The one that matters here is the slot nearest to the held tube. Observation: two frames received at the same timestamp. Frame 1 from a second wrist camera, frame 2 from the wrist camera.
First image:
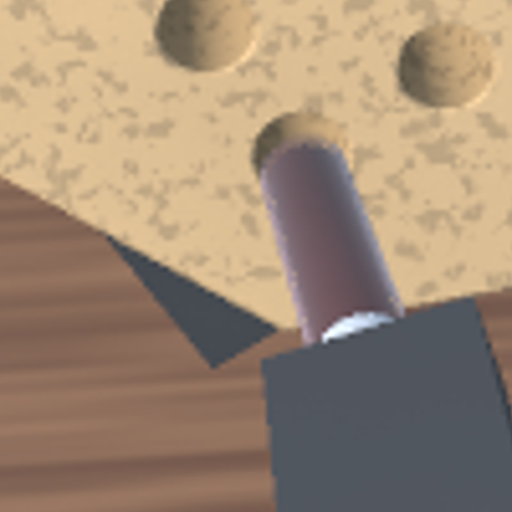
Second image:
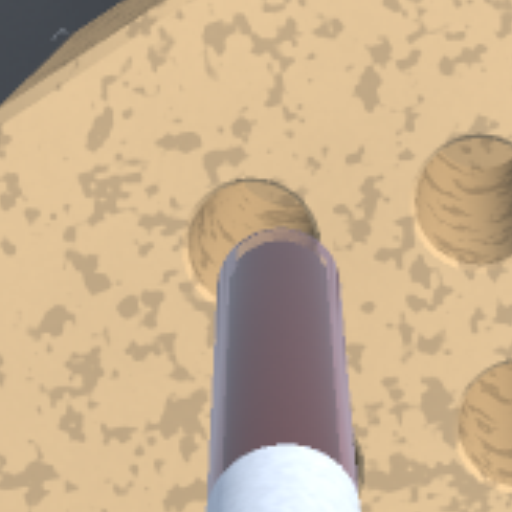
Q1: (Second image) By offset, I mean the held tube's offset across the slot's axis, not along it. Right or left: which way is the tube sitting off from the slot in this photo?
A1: right
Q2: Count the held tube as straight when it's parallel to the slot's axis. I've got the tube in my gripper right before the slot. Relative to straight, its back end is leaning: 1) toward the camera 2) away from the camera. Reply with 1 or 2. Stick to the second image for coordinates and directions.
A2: 2
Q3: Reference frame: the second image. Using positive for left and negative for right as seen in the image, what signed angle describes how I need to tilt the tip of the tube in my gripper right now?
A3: -7°
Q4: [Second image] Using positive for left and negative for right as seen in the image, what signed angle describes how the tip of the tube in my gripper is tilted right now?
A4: 7°
